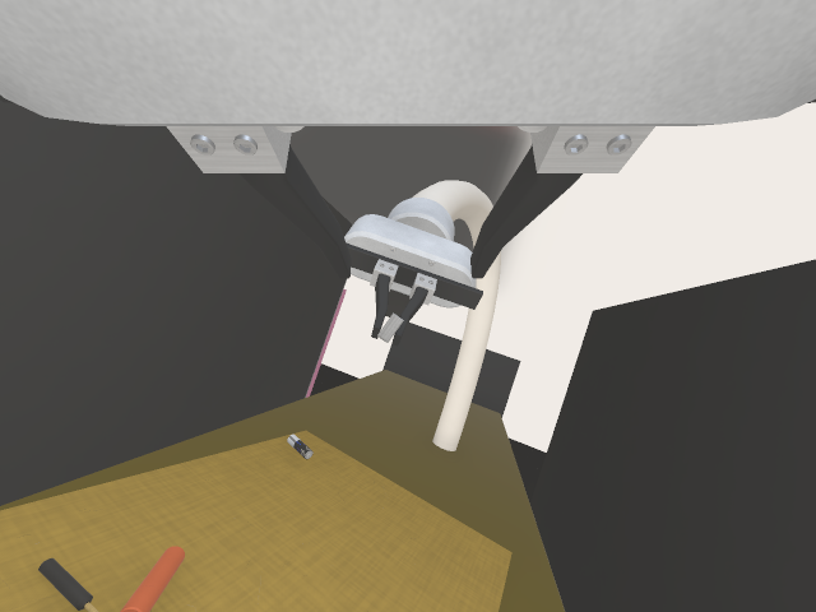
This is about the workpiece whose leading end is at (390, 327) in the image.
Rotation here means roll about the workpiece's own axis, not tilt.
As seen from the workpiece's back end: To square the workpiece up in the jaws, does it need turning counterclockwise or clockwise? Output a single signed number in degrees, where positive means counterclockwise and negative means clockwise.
-16

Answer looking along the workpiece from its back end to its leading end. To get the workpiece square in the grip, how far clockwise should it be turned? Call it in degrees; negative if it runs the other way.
16

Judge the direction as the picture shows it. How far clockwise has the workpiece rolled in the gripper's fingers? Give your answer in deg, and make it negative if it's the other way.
16
